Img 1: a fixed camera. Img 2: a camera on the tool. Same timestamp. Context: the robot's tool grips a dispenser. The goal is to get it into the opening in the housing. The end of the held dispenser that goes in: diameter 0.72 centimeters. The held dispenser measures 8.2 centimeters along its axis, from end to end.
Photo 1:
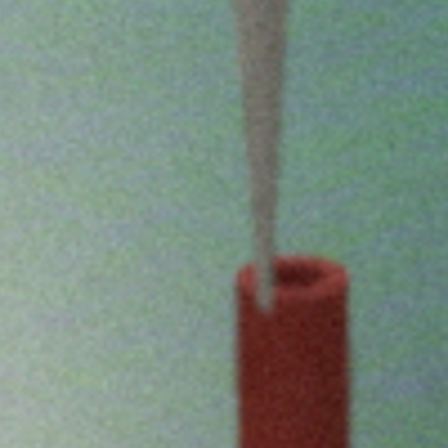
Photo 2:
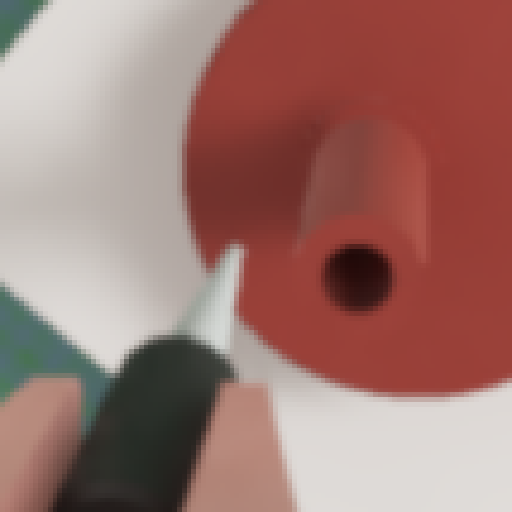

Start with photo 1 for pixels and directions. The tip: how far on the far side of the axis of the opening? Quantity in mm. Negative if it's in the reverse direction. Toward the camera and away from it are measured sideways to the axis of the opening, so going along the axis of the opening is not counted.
-13.0

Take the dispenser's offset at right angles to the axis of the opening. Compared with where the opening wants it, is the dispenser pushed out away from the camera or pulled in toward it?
Pulled in

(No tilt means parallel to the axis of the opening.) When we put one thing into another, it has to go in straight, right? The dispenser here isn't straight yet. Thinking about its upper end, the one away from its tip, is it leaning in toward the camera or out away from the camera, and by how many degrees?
In toward the camera, 2 degrees.

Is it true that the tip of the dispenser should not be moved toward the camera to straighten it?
No

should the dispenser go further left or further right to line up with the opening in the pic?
further right
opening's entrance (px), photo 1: (292, 276)
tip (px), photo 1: (265, 307)
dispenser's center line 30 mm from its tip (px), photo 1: (261, 71)
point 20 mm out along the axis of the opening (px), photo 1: (290, 121)
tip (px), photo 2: (234, 252)
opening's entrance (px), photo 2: (357, 278)
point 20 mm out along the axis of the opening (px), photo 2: (351, 336)
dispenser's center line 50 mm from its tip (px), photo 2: (170, 411)
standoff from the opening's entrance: 1.3 mm
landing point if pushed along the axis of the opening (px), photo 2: (235, 248)
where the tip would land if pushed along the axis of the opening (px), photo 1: (265, 318)
